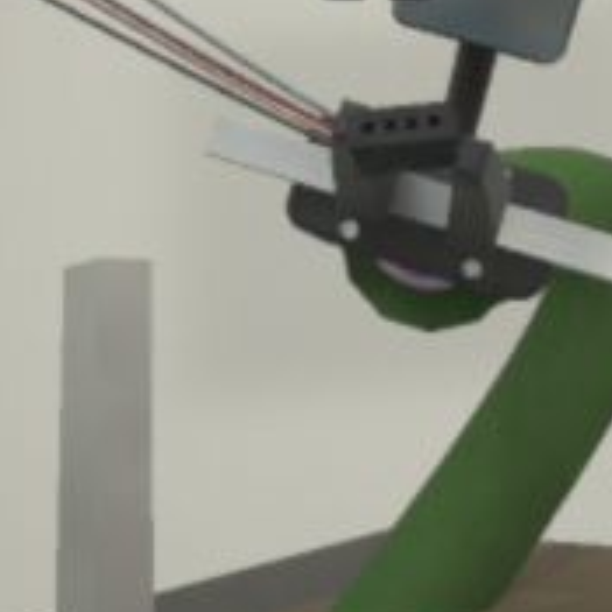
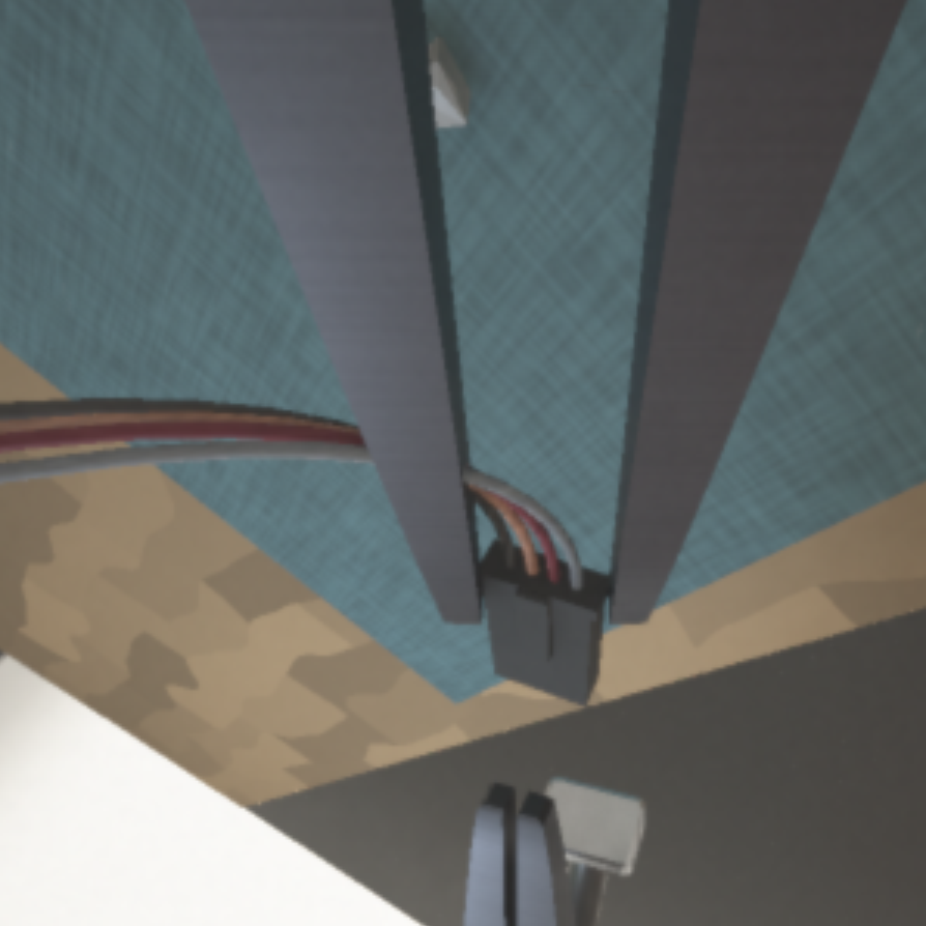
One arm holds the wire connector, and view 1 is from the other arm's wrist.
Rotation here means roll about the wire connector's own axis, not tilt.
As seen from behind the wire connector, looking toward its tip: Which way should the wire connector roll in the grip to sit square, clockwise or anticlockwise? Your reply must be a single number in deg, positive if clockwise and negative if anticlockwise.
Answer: -23
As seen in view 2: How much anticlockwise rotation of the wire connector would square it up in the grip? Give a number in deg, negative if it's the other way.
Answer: 23
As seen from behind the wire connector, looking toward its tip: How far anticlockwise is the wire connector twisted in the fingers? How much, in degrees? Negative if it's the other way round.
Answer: -23
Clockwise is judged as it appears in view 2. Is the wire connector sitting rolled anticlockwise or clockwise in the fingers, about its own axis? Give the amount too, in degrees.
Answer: 23 deg clockwise
